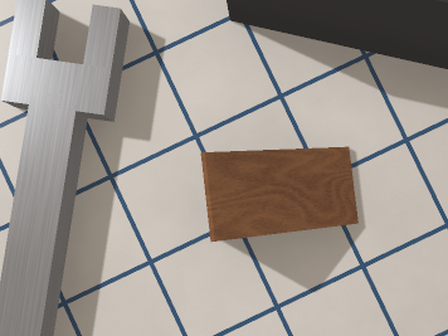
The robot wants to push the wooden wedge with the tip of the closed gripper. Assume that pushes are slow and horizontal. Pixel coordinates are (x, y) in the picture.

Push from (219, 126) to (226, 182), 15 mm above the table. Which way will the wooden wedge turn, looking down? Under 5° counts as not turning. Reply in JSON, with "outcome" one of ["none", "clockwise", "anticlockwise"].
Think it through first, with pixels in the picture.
In the picture, it goes mostly down.
The center of mass is at (264, 194).
The push's line passes left of the center of mass.
Pushing down, left of the center of mass, turns it counterclockwise.
Answer: {"outcome": "anticlockwise"}
